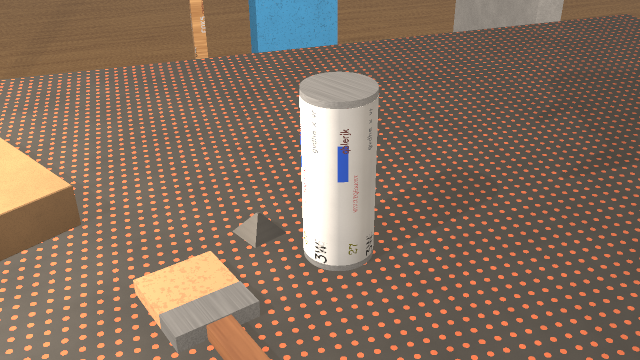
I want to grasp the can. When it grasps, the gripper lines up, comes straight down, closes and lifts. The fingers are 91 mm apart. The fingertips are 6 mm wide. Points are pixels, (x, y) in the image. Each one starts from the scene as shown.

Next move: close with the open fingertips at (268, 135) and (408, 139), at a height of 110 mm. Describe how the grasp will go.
It slips out as the fingers close.

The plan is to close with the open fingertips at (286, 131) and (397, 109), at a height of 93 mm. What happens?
A finger catches its edge, and pushes it aside.

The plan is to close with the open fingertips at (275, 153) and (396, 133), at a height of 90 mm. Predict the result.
It's held firmly, and lifts cleanly.

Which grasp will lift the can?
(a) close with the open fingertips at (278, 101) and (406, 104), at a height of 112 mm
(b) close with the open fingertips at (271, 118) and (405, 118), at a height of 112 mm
(b)
